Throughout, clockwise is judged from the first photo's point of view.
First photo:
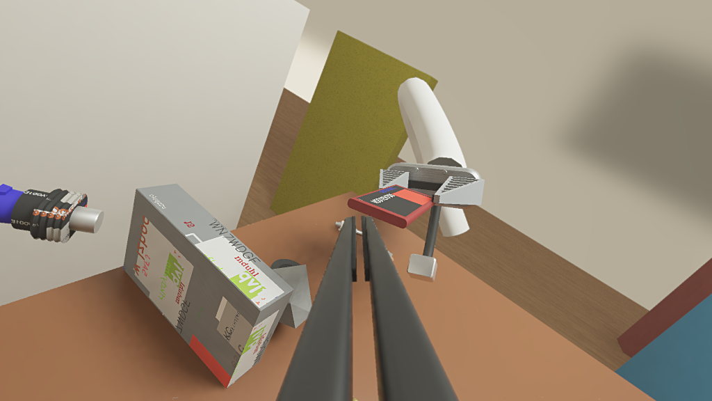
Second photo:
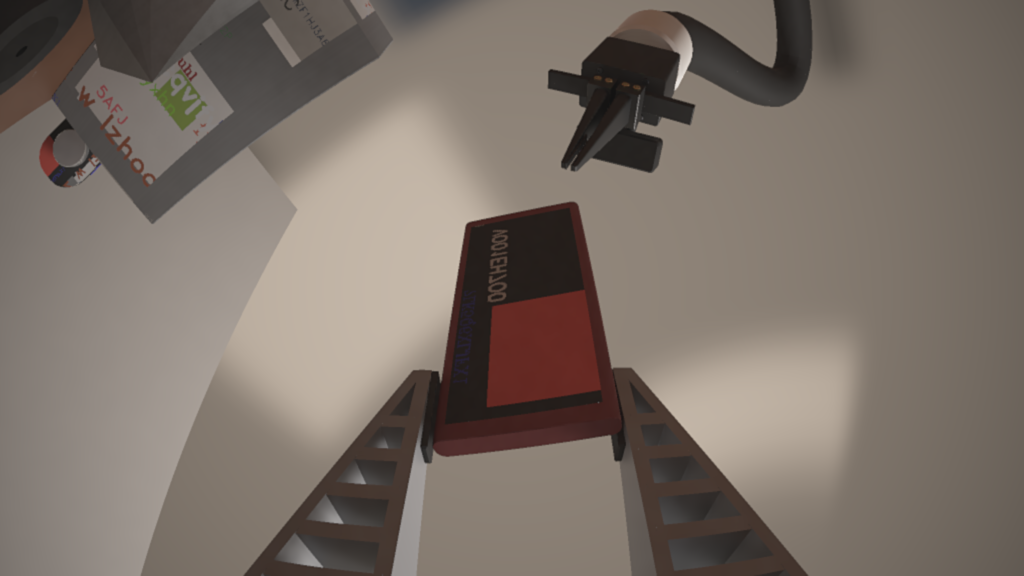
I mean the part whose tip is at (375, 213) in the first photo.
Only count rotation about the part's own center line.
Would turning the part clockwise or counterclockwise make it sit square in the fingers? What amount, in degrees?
counterclockwise, 12.0 degrees

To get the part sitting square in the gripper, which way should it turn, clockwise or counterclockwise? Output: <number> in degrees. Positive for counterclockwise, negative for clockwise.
12.0
